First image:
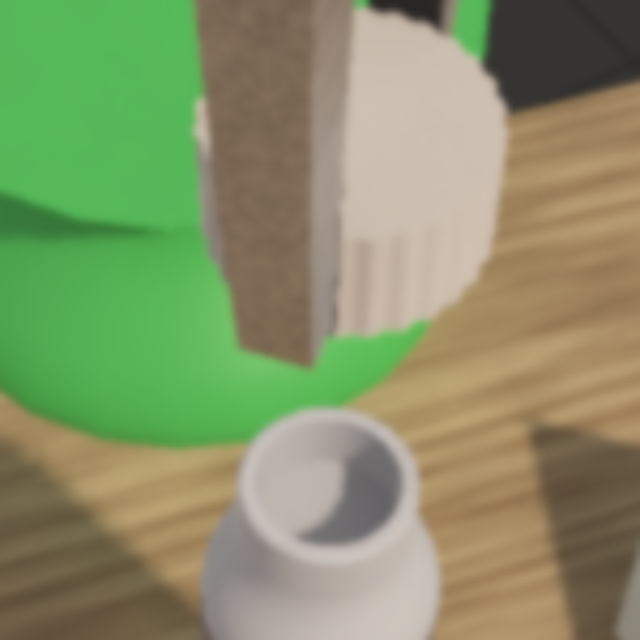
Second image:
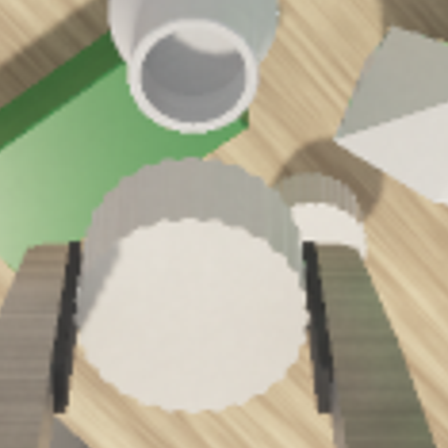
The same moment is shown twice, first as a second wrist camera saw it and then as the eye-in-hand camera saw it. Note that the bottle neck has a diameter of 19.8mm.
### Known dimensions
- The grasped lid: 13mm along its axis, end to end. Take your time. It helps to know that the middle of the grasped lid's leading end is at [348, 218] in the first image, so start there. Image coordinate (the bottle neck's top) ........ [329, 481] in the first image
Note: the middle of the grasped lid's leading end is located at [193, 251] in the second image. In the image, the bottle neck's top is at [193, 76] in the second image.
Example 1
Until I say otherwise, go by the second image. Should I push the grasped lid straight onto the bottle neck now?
Yes. It's lined up and straight, so slide it straight on.
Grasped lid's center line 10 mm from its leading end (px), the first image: [350, 144]
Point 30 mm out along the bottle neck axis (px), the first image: [342, 318]
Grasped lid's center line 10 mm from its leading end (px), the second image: [192, 301]
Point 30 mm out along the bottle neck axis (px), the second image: [193, 185]
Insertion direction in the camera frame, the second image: [0.00, -0.40, 0.92]
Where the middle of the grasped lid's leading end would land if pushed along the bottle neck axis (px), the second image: [193, 75]
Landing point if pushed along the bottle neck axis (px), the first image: [327, 480]
